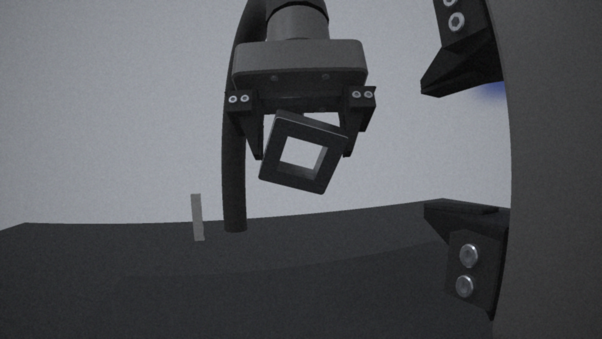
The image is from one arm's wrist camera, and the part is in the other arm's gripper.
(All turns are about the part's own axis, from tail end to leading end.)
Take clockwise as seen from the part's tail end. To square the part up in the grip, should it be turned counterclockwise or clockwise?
Clockwise

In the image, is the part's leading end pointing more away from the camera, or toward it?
Toward

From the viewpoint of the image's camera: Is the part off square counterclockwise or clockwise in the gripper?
Clockwise

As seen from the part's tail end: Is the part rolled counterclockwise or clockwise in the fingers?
Counterclockwise

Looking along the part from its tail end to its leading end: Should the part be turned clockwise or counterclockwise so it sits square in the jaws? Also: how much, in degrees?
20° clockwise
